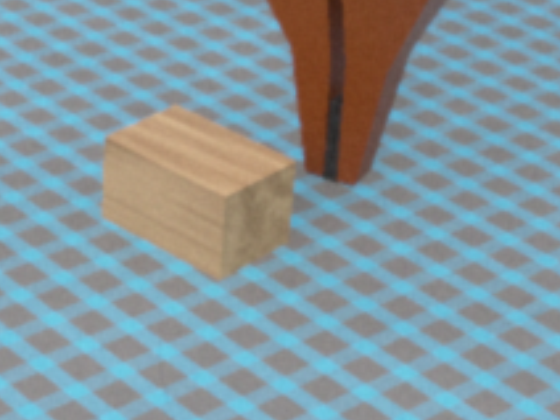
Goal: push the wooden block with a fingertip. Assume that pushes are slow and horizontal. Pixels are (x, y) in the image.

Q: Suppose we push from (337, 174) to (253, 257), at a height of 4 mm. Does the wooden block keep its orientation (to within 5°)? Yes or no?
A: No
